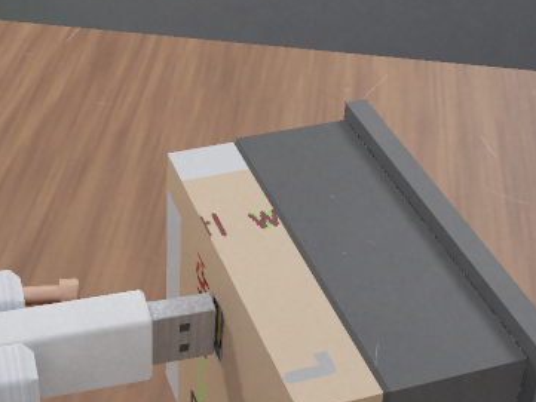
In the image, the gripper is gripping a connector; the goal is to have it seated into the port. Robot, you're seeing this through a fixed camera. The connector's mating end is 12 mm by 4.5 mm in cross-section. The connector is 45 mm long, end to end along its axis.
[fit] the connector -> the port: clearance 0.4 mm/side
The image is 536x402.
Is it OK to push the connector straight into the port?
Not yet. Tilt the connector's rear end 2° down in the image and 2° closer to the camera, pivoting on its leading end. Turn it 2° counterclockwise, as seen from its rear end. Move the connector 1.2 mm down in the image and 4.2 mm farther from the camera. Then slide it straight in.
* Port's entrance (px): (216, 329)
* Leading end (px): (211, 323)
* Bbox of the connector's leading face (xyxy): [207, 291, 216, 355]
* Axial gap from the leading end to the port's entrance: 1.8 mm
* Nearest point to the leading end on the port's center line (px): (207, 331)
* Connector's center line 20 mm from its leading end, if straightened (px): (104, 346)
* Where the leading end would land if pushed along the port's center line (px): (221, 321)
